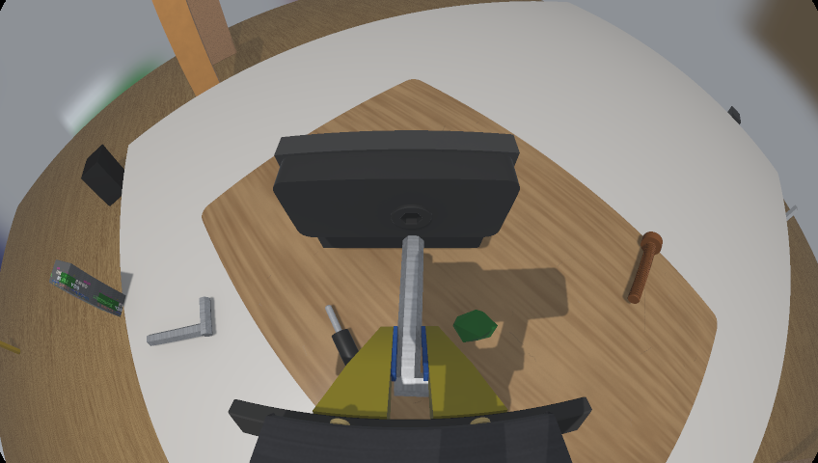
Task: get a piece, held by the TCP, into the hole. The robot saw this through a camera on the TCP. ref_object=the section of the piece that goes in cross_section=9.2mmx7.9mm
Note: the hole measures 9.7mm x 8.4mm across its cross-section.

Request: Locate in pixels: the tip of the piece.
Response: [413, 239]

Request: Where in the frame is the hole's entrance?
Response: [411, 218]

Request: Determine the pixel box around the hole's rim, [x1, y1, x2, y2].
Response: [400, 213, 421, 223]

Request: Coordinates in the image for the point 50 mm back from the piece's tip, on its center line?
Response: [408, 356]

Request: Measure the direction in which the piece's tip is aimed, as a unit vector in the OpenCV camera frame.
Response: [0.04, -0.86, 0.52]

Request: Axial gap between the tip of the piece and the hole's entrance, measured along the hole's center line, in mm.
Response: 7.4 mm

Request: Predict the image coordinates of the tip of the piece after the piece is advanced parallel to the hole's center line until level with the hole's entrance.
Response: [413, 224]

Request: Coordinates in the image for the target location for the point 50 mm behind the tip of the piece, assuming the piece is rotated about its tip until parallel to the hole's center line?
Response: [414, 357]

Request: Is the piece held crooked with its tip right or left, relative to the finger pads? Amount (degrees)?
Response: Right, 2.7 degrees

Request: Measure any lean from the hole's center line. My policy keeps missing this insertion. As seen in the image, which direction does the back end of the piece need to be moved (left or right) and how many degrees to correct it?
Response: Right, 2.4 degrees

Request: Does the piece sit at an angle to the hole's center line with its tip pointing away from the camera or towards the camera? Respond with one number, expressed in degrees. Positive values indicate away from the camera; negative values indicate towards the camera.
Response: +1.5

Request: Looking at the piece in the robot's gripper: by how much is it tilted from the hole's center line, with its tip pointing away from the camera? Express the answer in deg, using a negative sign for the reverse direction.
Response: +1.5

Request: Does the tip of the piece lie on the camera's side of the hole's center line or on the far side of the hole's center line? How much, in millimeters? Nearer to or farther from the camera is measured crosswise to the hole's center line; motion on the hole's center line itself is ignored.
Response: Far side, 5.0 mm
